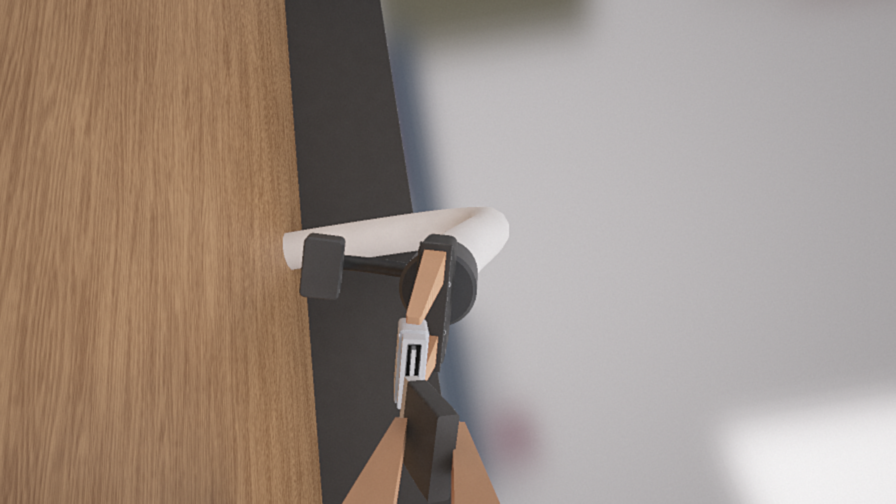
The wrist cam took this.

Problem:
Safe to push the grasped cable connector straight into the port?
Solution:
Not yet. Swing the grasped cable connector's back end 18 degrees left, pivoting on its leading end. Turn it 3 degrees counterclockwise, as seen from its back end. Move the grasped cable connector 3.2 mm right and 2.2 mm to the near side. Then push it straight in.

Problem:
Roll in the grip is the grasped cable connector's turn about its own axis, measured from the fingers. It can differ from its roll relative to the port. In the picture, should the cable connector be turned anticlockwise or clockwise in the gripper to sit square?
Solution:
anticlockwise

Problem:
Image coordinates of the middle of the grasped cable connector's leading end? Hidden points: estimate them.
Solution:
(406, 410)

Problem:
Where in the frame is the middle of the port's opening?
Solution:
(411, 374)

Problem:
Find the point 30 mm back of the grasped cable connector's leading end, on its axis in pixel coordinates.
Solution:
(437, 450)

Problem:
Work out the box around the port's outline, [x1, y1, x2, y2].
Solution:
[402, 344, 421, 404]

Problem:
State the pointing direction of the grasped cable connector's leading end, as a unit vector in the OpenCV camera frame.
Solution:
[-0.43, -0.14, 0.89]

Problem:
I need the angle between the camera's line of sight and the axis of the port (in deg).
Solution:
26 degrees

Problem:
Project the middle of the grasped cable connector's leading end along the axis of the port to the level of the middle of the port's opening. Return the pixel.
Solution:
(405, 380)
